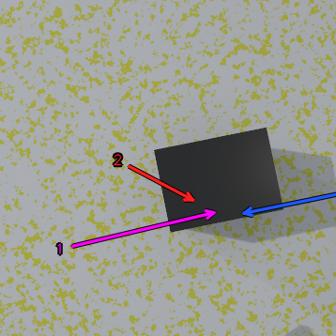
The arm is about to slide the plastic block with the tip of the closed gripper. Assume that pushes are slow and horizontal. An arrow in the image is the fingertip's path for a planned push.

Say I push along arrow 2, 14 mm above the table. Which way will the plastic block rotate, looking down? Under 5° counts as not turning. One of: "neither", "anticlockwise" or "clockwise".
anticlockwise
